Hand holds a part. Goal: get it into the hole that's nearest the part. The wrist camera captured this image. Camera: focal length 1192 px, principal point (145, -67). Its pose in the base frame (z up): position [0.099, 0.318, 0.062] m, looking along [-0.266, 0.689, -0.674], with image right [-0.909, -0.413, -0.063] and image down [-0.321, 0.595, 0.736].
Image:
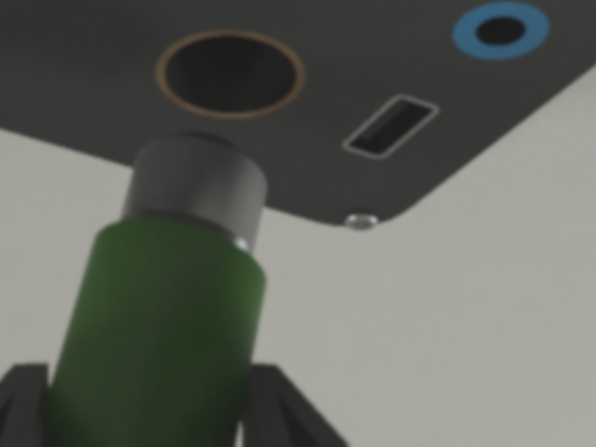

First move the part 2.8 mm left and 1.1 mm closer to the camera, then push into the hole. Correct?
Not yet. That move goes the wrong way. Swing the part's tail end 10 deg right, pivoting on its leading end. Shift the part 2.8 mm right and 1.1 mm closer to the camera. Then guide it straight in.

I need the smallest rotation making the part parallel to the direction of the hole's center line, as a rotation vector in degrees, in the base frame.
[5, -9, 0]

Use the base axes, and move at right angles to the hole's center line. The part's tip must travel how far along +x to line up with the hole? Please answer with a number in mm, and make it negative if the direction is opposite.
-2.0

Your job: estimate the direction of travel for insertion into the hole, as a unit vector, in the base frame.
[0.00, 0.00, -1.00]
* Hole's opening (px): (230, 75)
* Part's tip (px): (205, 157)
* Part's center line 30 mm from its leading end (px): (144, 407)
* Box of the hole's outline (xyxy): [164, 35, 296, 113]
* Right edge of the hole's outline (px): (296, 78)
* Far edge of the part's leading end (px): (204, 181)
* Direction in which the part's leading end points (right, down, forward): [0.24, -0.73, 0.64]
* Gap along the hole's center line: 11.2 mm
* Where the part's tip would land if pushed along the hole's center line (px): (207, 80)
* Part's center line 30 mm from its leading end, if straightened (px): (196, 413)
